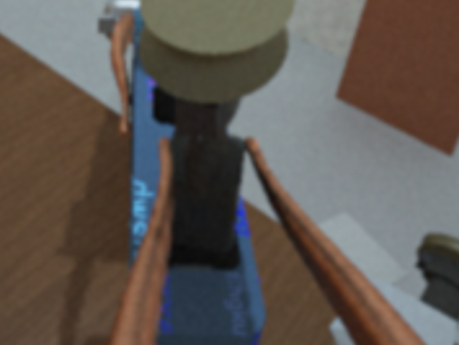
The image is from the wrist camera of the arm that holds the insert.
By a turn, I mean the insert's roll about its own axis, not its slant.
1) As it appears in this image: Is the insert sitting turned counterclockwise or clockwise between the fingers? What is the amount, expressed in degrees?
clockwise, 16°
